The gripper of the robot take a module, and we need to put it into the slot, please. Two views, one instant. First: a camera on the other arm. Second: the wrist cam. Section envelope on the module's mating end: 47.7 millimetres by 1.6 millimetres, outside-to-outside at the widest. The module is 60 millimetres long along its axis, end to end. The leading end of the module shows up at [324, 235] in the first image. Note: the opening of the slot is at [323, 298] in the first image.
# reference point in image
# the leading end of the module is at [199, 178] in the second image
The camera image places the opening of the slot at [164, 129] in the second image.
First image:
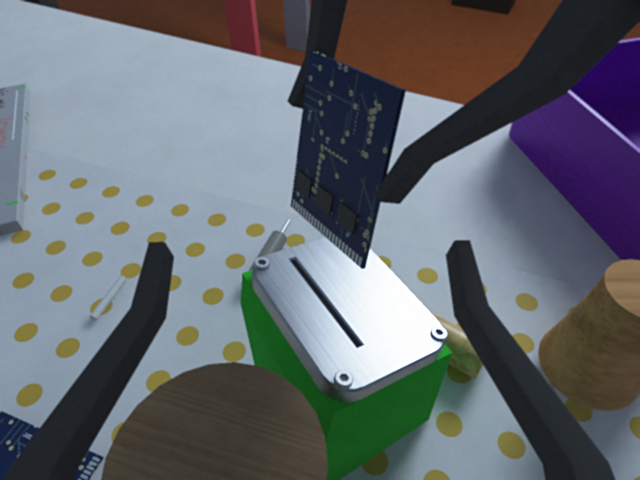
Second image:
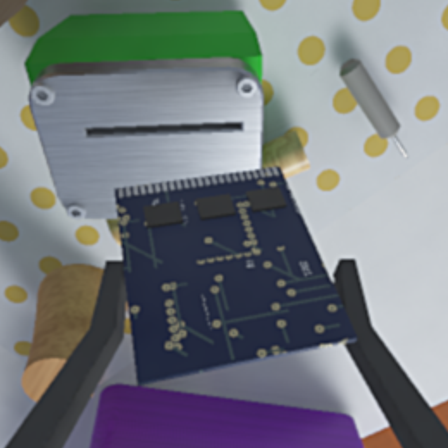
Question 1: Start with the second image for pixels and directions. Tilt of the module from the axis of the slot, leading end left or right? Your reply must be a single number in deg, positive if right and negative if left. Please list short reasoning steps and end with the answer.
Leading end at [199, 178]
50 mm back along its center line: [240, 322]
If it were straight, that would be at [204, 314]
The difference has a component of 37.1 px right
At about 4.56 px/mm, that's 37.1 / 4.56 = 8.1 mm
Its rear end leans asin(8.1 / 50) = 9° that way, so its leading end points left
So: -9
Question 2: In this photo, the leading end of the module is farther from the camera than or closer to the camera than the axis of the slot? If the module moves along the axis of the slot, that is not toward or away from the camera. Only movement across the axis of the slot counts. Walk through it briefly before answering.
The second image: leading end at [199, 178], slot at [164, 129]
The first image: leading end at [324, 235], slot at [323, 298]
Let g be the gap along the axis, d the offset away from the second image's camera, and s the offset to the right in the second image
s ≈ 10.5 mm
In the second image it looks 12.6 mm out along the axis: 0.5 g + 0.86 d - 0.05 s = 12.6
In the first image it looks -4.9 mm across the axis (right is positive): 0.8 d - 0.6 s = -4.9
Solving: g = 23.2 mm, d = 1.7 mm
So: Farther
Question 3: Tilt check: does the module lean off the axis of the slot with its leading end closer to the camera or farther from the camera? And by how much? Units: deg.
Closer, 5°
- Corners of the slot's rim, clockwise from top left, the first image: [290, 259], [295, 257], [362, 344], [357, 346]
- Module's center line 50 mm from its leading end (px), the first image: [347, 100]
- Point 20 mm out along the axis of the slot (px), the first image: [332, 261]
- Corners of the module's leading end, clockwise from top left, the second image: [115, 188], [278, 165], [277, 169], [116, 192]
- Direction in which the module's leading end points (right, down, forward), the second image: [-0.23, -0.74, 0.63]
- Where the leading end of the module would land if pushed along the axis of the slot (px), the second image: [197, 135]
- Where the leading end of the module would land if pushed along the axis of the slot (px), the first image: [315, 279]
